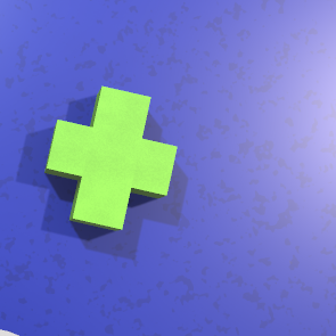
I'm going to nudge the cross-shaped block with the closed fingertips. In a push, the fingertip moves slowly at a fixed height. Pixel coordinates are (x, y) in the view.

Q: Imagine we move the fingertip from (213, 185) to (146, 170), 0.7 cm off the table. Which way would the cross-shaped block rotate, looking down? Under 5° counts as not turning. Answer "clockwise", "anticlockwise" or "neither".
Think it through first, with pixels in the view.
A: In the view, it goes mostly left.
The center of mass is at (109, 160).
The push's line passes through the center of mass.
Pushing left, through the center of mass, slides it with almost no turn.
Answer: neither
